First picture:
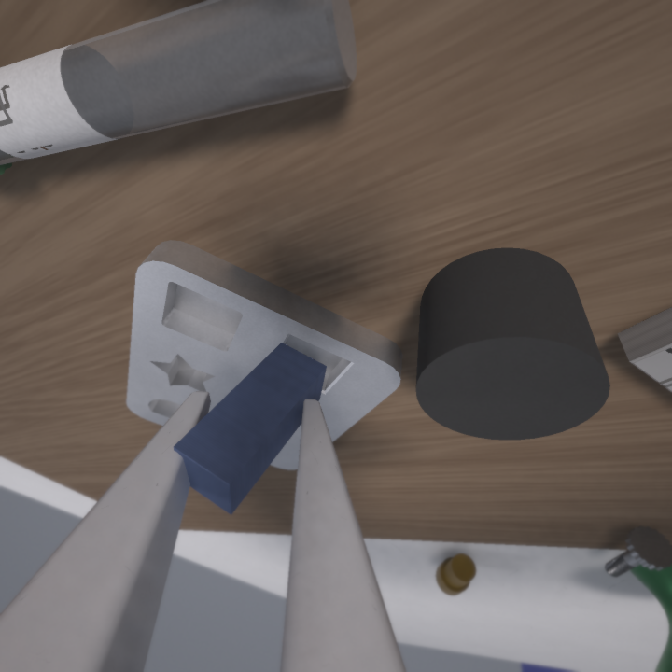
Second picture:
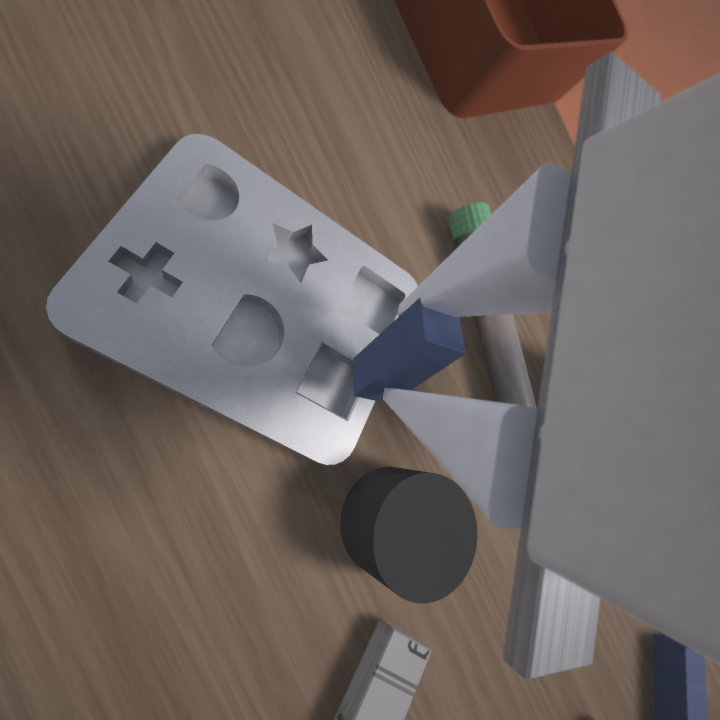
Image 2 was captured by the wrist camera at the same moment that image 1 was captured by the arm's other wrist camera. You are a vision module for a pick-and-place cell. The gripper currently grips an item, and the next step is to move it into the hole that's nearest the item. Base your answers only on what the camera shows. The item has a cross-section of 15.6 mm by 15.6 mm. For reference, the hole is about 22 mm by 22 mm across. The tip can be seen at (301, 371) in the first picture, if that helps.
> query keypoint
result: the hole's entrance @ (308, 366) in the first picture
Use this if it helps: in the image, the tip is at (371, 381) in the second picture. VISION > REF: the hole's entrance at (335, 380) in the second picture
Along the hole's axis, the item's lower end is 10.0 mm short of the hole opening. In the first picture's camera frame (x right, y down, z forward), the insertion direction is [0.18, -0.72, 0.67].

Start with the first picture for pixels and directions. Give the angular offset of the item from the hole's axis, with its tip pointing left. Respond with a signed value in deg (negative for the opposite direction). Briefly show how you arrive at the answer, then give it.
Tip at (301, 371)
30 mm back along its center line: (236, 445)
If it were straight, that would be at (272, 466)
The difference has a component of 40.7 px left
At about 4.02 px/mm, that's 40.7 / 4.02 = 10.1 mm
Its rear end leans asin(10.1 / 30) = 20° that way, so its tip points right
So: -20
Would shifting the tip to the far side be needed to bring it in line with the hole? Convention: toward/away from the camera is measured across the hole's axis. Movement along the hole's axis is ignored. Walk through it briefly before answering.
The first picture: tip at (301, 371), hole at (308, 366)
The second picture: tip at (371, 381), hole at (335, 380)
Let g be the gap along the axis, d the offset away from the first picture's camera, and s the offset to the right in the first picture
s ≈ -1.6 mm
In the first picture it looks 1.9 mm out along the axis: 0.82 g + 0.58 d = 1.9
In the second picture it looks 12.6 mm out along the axis: 0.36 g - 0.76 d - 0.54 s = 12.6
Solving: g = 9.9 mm, d = -10.7 mm
So: yes
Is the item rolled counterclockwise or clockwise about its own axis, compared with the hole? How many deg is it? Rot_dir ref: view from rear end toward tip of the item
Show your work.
Across its tip, its midline runs from (280, 359) to (323, 383)
Matched to the hole, that would run from (282, 354) to (321, 387)
So it's rolled about 19° counterclockwise
So: 19° counterclockwise
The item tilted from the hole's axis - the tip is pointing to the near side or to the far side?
far side
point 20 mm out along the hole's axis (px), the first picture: (293, 417)
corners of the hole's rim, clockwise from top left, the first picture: (289, 335), (351, 363), (324, 392), (269, 369)
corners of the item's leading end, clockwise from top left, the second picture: (352, 358), (387, 368), (389, 404), (353, 396)
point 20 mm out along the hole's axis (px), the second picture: (354, 373)
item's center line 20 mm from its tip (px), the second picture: (402, 357)
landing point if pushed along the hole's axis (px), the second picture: (360, 384)
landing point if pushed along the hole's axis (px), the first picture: (309, 346)
